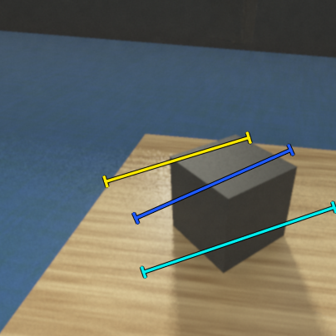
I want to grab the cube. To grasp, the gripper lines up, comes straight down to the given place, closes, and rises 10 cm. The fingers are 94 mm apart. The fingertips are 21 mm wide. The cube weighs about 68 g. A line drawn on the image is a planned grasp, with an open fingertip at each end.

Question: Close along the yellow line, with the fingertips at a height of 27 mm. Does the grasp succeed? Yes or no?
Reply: No
